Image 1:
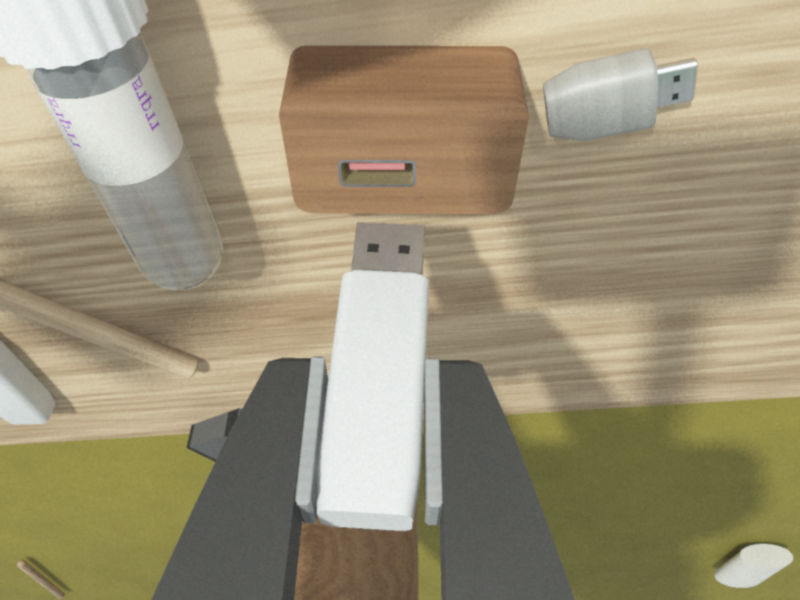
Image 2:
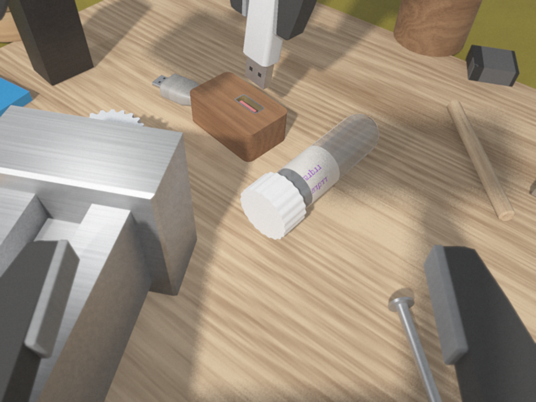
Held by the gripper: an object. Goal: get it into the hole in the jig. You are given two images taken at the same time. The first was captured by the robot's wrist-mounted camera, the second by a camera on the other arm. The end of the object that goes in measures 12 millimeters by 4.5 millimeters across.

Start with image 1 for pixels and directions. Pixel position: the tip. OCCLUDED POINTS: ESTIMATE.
(391,230)

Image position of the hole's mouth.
(377,173)

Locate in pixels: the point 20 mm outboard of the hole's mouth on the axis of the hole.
(373,259)

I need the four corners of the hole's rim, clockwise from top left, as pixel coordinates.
(340,162), (412,162), (412,184), (342,184)

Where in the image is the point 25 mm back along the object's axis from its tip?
(380,355)

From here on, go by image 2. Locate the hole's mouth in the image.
(249,103)

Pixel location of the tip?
(257,81)

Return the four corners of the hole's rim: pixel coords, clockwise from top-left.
(235,99), (243,94), (263,108), (255,113)

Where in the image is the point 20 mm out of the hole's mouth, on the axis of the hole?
(249,64)

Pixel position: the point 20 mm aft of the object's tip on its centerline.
(263,39)

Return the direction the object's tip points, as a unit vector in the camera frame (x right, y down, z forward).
[-0.15, 0.65, 0.74]

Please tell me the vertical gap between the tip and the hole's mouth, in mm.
7.1

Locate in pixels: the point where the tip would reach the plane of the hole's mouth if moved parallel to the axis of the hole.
(257,94)

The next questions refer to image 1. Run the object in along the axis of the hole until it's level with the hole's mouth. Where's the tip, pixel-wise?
(391,202)

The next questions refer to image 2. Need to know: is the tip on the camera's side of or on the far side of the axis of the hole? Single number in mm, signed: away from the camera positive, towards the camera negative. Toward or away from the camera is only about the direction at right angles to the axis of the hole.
6.6

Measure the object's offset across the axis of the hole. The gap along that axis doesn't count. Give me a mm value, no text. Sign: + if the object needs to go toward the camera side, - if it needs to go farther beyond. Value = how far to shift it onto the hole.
6.6

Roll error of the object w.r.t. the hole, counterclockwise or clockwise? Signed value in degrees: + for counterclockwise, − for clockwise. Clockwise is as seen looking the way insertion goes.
0

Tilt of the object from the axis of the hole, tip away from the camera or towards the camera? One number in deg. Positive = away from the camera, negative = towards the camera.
-1

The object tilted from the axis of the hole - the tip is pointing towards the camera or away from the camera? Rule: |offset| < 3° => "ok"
ok

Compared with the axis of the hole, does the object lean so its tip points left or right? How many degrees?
6° left
